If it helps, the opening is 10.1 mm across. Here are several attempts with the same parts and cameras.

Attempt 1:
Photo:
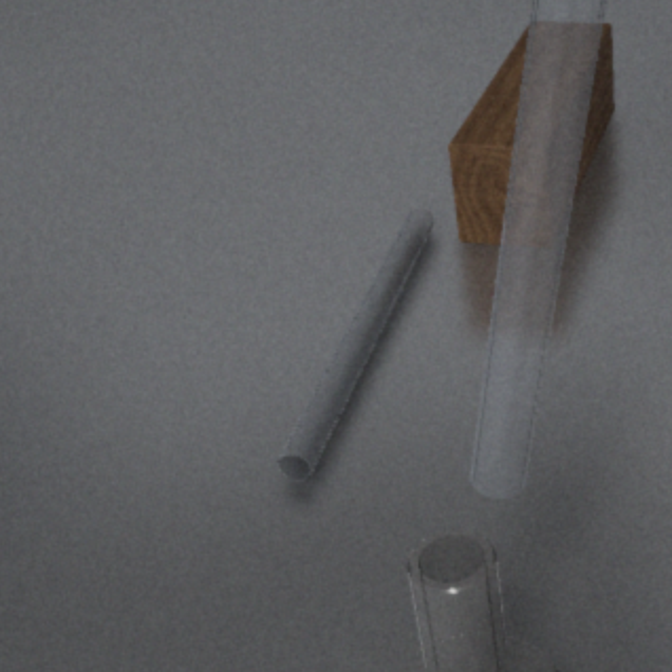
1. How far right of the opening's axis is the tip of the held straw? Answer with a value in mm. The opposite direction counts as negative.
9
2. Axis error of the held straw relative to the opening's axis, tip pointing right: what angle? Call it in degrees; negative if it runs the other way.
-11
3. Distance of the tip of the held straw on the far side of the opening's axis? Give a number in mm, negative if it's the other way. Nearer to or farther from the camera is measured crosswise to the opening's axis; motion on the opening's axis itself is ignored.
8
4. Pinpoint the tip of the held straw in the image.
(497, 479)
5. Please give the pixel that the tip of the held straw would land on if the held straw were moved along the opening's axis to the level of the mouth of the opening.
(501, 517)
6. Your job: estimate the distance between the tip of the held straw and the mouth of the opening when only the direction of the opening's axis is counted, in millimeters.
8 mm

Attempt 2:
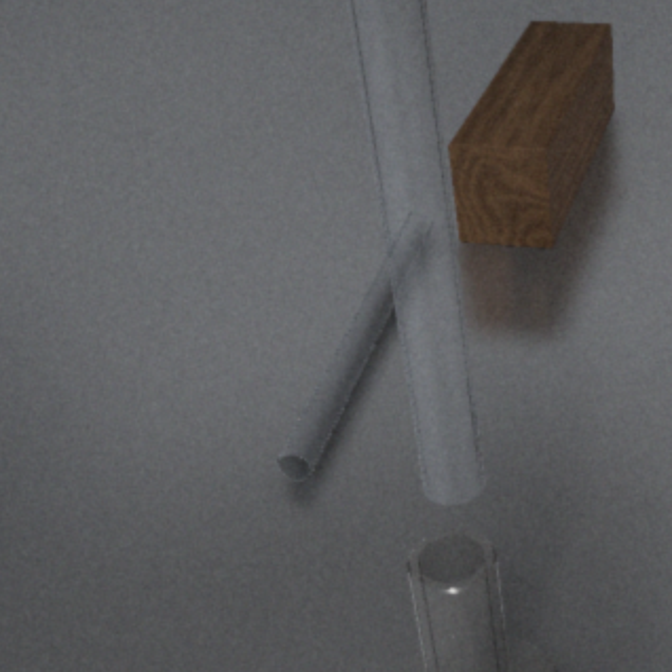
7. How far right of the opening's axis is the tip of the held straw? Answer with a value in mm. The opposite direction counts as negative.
2
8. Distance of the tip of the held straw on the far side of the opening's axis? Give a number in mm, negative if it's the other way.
-6
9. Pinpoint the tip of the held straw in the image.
(454, 485)
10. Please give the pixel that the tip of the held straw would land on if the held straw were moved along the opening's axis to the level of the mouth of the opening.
(468, 585)
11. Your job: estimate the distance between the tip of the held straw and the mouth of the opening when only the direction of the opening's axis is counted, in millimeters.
20 mm

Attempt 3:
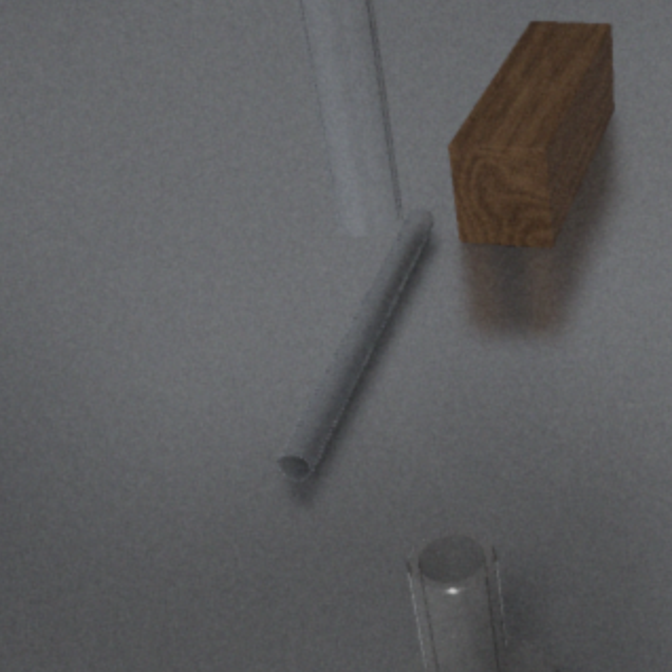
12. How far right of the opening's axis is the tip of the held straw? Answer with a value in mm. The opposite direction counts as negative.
-4
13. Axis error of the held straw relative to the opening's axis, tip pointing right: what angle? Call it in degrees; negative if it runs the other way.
0
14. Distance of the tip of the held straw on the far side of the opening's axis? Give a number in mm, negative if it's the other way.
3
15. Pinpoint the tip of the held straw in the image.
(369, 220)
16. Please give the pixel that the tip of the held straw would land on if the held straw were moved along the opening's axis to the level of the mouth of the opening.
(424, 548)
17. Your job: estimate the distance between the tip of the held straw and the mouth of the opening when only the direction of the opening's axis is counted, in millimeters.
57 mm

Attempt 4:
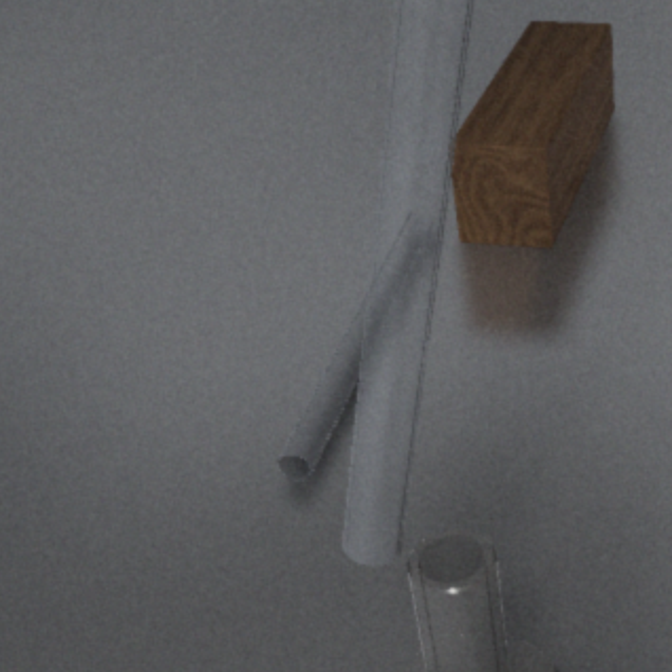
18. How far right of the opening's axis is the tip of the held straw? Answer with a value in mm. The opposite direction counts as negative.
-11
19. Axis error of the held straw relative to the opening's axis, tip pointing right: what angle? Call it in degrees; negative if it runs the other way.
-14
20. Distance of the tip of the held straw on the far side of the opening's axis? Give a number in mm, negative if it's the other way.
-3
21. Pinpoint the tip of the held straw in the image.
(372, 546)
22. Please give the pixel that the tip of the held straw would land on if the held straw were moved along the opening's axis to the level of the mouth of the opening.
(380, 585)
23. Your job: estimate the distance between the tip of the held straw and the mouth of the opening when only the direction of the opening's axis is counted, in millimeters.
8 mm

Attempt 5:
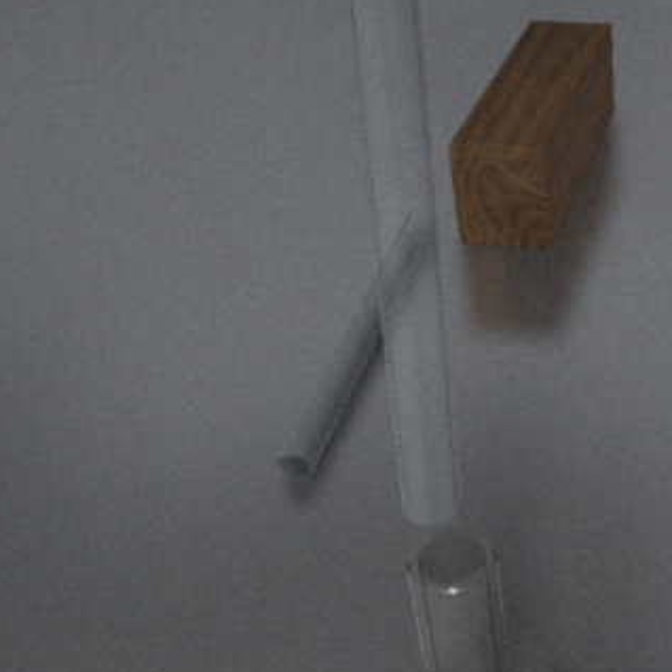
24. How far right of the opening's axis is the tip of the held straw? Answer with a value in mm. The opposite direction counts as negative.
-2
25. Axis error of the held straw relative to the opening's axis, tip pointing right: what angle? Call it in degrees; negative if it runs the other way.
-3
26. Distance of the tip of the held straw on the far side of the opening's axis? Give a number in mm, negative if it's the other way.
2
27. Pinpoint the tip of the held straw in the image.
(432, 507)
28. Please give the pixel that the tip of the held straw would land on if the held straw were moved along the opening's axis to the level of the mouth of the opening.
(439, 551)
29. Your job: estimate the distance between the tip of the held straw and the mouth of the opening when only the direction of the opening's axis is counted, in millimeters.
9 mm

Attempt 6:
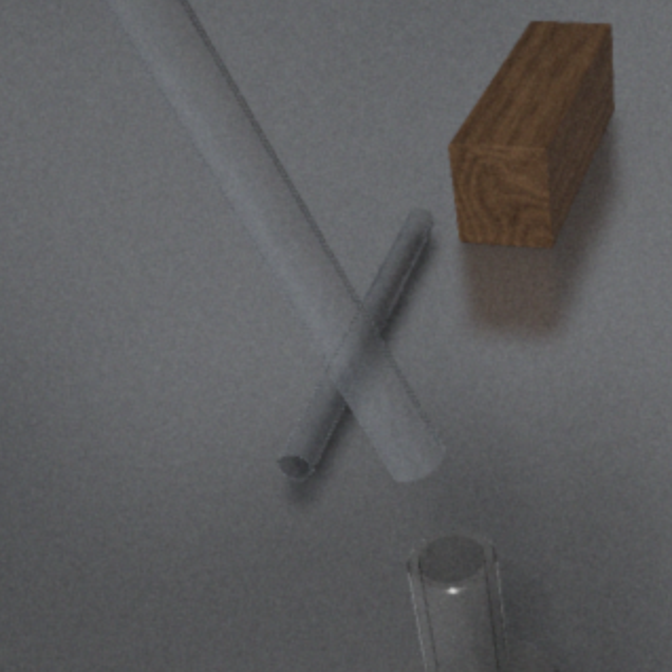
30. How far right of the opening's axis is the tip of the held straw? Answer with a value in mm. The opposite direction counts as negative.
-3
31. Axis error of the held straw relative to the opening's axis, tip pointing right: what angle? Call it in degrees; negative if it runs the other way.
18
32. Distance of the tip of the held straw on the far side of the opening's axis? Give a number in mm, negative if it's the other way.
1
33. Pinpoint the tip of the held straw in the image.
(418, 462)
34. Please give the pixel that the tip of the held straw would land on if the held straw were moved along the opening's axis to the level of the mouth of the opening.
(434, 555)
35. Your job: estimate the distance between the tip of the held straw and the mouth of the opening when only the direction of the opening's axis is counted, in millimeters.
19 mm

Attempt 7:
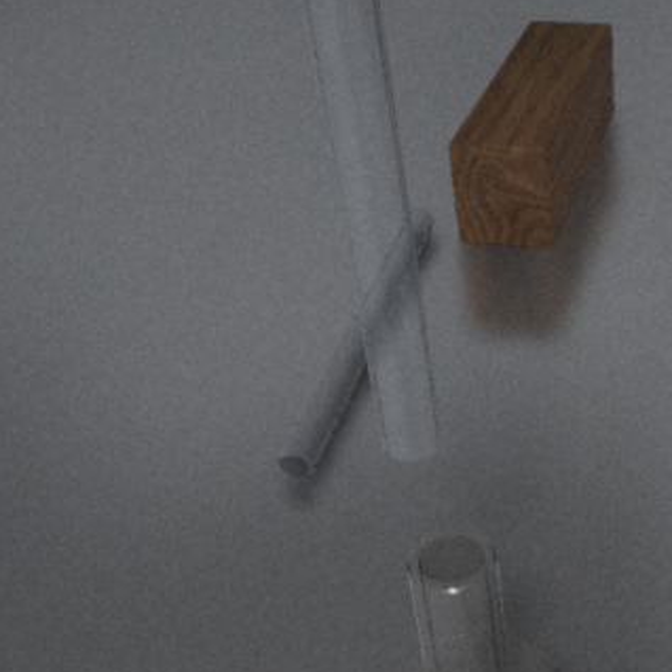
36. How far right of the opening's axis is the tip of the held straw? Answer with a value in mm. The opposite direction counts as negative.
-3
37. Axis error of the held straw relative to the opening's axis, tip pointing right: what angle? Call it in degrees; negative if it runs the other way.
0
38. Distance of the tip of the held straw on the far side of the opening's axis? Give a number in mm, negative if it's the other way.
1
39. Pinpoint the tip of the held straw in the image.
(412, 441)
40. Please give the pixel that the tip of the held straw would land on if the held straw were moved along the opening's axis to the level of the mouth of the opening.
(431, 555)
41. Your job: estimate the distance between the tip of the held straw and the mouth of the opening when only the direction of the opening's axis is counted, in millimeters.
22 mm

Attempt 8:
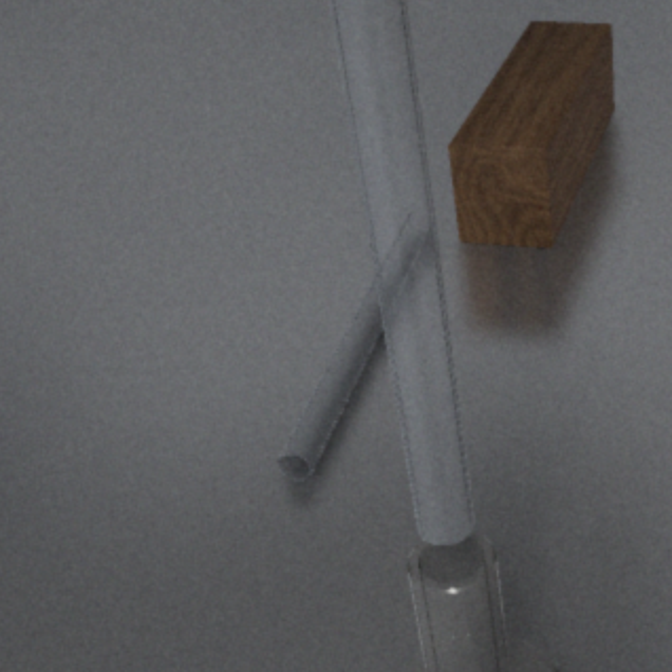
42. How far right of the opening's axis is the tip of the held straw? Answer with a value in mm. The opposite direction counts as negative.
0
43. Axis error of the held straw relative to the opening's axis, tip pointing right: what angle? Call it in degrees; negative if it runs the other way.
0
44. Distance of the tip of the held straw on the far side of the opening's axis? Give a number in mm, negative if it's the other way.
0
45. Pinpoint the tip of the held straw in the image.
(446, 525)
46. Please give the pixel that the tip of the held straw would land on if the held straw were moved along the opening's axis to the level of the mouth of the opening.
(451, 558)
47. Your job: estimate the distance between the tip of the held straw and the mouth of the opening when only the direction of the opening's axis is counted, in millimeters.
7 mm
